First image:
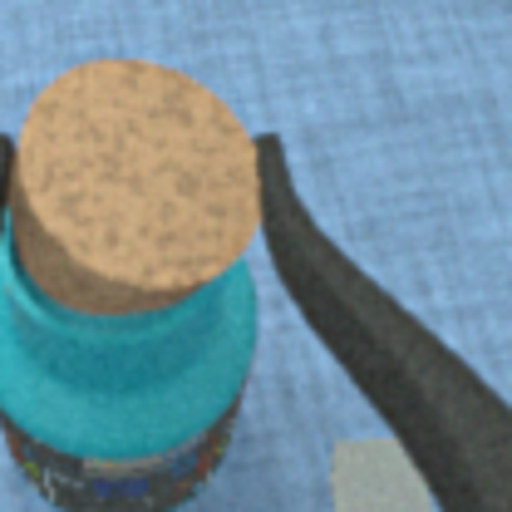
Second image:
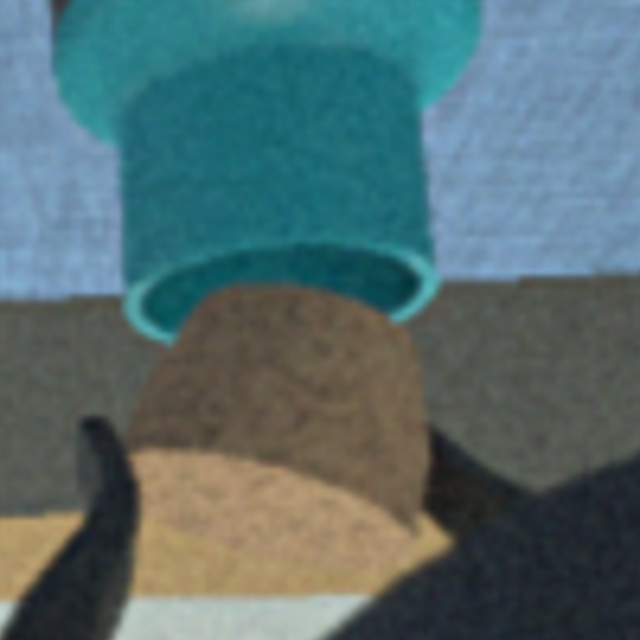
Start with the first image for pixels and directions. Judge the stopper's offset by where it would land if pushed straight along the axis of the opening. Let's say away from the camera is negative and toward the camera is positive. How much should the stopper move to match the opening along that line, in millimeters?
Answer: -3 mm

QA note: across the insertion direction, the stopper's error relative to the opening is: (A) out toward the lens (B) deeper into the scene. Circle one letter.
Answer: A

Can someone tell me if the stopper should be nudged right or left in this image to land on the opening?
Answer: It should be nudged right.

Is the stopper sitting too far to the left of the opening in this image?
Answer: Yes

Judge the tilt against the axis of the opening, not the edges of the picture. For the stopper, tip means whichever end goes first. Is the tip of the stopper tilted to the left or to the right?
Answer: The tip is tilted to the left.

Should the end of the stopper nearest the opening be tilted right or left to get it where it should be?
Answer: right
